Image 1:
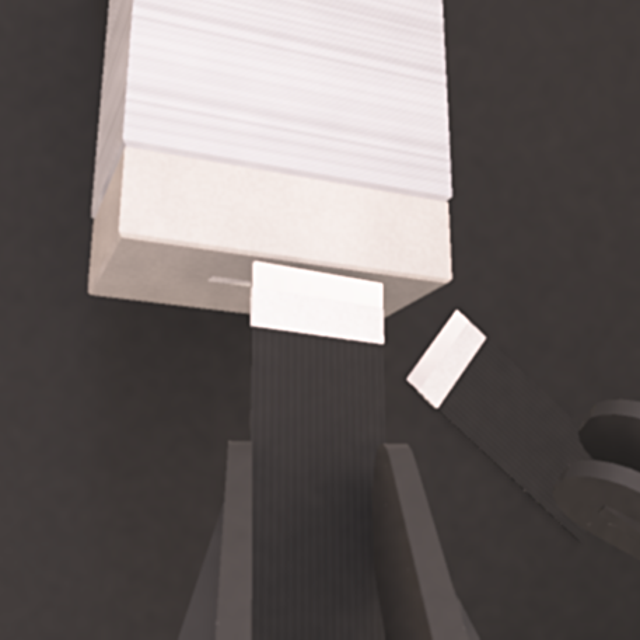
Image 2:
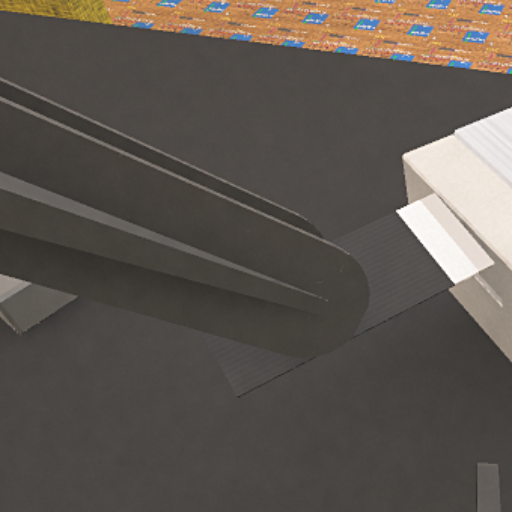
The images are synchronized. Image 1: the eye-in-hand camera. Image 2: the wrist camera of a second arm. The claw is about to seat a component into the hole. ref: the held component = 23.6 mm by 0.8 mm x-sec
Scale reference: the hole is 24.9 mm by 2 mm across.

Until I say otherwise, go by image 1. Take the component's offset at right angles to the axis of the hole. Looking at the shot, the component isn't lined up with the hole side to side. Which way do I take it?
Left

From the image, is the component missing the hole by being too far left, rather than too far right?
No

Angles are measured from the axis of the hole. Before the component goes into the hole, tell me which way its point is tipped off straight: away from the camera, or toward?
Toward

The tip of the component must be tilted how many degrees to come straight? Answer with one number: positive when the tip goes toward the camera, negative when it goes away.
-2°

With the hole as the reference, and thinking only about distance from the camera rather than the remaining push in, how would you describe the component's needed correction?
Further from the camera

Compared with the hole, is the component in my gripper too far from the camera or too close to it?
It's too close to the camera.

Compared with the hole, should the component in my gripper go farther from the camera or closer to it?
It should go farther from the camera.
